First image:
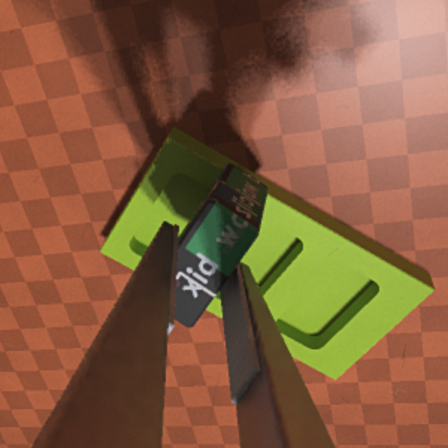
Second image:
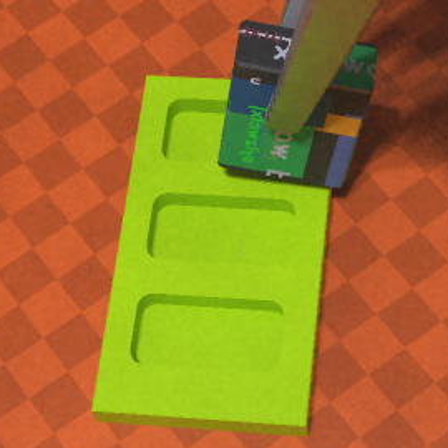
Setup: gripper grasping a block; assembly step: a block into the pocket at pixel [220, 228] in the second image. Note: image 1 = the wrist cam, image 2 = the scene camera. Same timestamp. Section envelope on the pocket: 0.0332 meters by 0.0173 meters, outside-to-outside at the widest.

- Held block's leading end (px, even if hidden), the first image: x=221, y=216
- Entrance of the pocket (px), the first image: x=251, y=267
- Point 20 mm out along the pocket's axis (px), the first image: x=246, y=315
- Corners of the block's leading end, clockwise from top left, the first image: x=229, y=164, x=267, y=188, x=212, y=266, x=177, y=242
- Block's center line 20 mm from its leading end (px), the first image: x=209, y=243
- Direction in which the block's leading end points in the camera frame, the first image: [0.20, -0.20, 0.96]
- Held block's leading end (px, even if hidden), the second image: x=282, y=157
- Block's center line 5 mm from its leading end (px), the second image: x=286, y=143
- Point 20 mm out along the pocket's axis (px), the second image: x=210, y=183
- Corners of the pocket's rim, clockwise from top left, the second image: x=154, y=191, x=296, y=199, x=289, y=267, x=144, y=258
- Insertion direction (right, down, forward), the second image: [0.05, 0.35, 0.93]
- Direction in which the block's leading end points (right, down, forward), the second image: [-0.17, 0.47, 0.86]
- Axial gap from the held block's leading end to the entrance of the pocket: 3.8 mm
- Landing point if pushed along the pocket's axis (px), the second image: x=283, y=166
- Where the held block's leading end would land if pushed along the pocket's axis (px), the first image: x=222, y=208
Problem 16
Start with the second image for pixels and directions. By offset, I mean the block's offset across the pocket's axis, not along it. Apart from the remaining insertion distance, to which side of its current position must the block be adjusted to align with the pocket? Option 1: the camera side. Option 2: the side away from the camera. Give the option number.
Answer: 1
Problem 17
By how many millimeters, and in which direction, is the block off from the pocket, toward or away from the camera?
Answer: 13.5 mm away from the camera
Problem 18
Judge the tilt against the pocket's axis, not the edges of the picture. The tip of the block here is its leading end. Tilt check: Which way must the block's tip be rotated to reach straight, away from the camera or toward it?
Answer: The tip must be rotated 6° away from the camera.
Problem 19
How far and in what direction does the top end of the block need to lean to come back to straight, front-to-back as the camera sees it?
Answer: 6° toward the camera
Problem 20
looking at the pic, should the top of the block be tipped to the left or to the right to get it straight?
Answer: left
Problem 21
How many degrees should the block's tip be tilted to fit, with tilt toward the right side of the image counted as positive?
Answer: 14°
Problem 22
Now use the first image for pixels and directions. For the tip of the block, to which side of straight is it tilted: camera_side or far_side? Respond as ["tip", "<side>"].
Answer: ["tip", "far_side"]
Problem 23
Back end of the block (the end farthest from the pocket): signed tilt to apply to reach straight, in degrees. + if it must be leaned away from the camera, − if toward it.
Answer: 15°
